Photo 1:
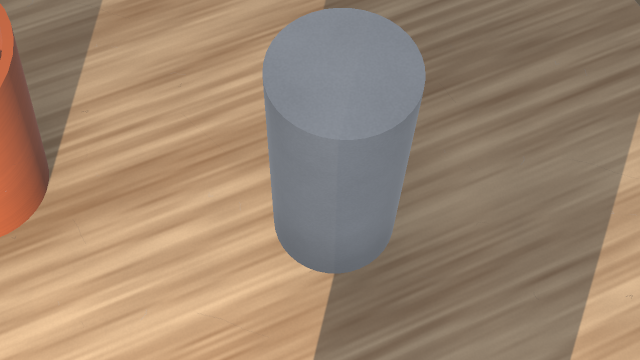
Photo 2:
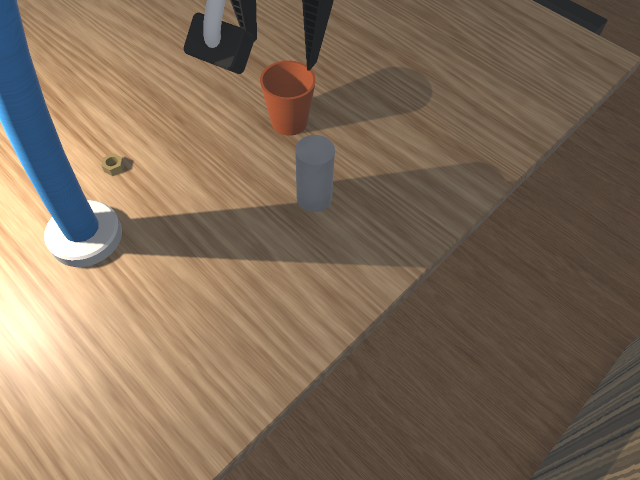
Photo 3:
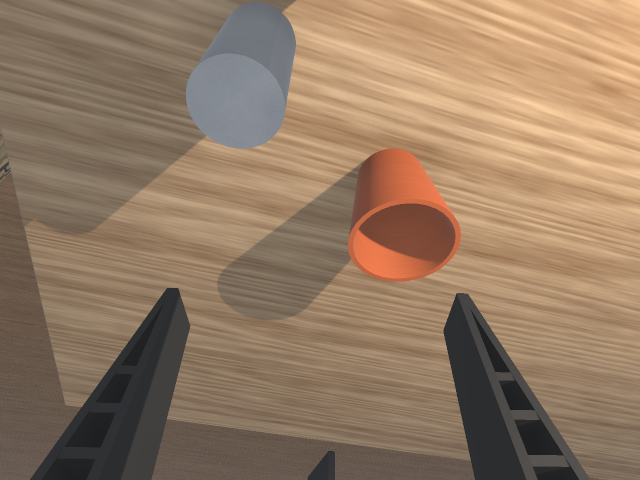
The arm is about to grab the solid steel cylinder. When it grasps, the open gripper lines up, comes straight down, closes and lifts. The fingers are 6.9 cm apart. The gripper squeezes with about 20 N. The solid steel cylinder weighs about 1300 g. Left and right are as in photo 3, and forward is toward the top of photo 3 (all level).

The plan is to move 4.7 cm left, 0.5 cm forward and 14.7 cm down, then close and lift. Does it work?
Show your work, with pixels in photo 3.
Open fingertips: (163, 76) and (296, 79)
Their height above the table: 7.4 cm
Way in: clear.
The fingers overlap it by 2.3 cm from their tips.
Width at the pads: 4.8 cm
Once gripped, the pads press on it head-on.
Weight: about 1300 g
Center of mass: (249, 68), 0.4 cm horizontally from the middle of where it's gripped
The pads can hold that.
Answer: Yes.

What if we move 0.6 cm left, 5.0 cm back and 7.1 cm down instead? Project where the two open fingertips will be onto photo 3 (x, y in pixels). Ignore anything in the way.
(234, 257) and (381, 259)

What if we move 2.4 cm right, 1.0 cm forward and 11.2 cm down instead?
(297, 95) and (452, 98)

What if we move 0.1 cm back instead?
(185, 309) and (449, 314)

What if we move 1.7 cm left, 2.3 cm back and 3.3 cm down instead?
(175, 275) and (368, 279)

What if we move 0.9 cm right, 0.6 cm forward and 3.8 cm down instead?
(240, 202) and (456, 206)

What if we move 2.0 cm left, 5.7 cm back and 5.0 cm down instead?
(195, 301) and (351, 304)

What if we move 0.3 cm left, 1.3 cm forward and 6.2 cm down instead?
(213, 144) and (409, 148)

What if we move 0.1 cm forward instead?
(183, 304) and (450, 309)
